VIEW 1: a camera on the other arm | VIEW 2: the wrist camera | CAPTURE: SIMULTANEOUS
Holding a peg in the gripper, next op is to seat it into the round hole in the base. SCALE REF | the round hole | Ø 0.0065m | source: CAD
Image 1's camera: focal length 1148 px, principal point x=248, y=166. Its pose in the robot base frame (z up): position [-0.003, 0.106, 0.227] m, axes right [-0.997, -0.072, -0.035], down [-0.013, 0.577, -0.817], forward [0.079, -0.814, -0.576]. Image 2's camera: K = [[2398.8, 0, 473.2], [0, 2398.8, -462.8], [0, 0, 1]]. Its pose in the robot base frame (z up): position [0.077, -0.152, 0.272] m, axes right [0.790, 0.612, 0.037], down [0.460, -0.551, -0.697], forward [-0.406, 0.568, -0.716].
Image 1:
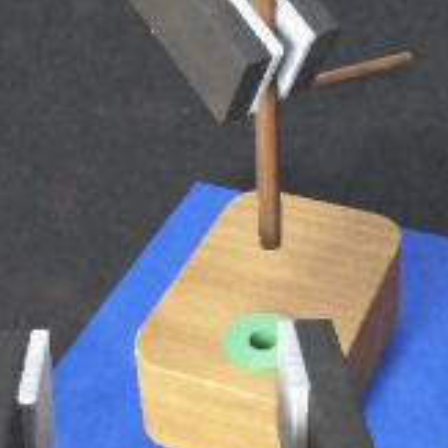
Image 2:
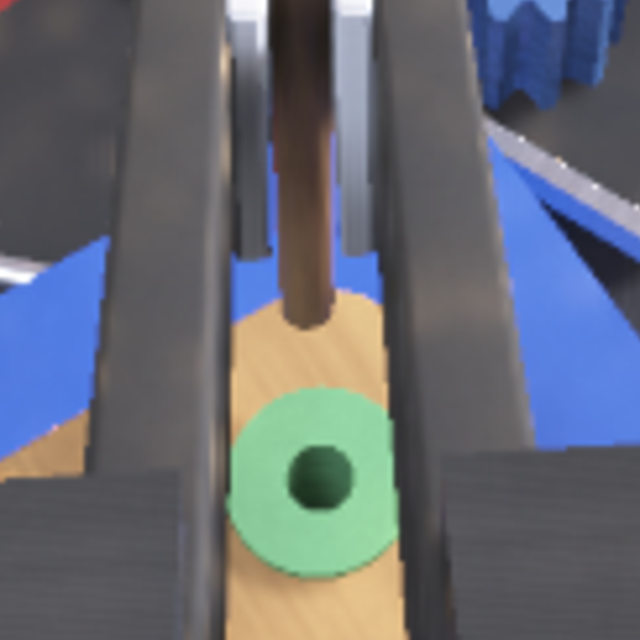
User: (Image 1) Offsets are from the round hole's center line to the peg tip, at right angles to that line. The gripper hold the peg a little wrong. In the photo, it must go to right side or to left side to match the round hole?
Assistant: Left side
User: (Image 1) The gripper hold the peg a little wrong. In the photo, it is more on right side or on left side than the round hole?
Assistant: Right side
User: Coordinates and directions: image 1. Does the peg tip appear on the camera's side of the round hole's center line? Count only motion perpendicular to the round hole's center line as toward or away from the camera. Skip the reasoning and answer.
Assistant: Yes
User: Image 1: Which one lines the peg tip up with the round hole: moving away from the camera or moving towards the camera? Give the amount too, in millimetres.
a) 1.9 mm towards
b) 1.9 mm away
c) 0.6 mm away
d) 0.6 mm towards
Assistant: b
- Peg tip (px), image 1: x=270, y=243
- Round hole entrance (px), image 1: x=262, y=340
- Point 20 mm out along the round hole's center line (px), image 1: x=260, y=272
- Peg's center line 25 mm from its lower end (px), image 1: x=267, y=143
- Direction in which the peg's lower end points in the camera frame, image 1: [0.03, 0.82, 0.58]
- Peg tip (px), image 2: x=307, y=304
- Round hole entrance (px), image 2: x=320, y=478
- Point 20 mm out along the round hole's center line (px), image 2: x=318, y=384
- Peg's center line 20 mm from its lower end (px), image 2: x=304, y=188
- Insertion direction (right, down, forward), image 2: [-0.04, 0.70, 0.72]
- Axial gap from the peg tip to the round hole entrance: 29.3 mm
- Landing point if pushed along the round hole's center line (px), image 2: x=311, y=448
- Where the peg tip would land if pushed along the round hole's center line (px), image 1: x=273, y=345
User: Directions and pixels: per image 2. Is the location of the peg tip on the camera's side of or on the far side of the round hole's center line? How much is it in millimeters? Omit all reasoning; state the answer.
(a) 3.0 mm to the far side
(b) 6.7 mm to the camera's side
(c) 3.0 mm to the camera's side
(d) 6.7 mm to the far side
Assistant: a
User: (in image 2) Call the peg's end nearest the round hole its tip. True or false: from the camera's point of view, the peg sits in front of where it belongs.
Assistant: False
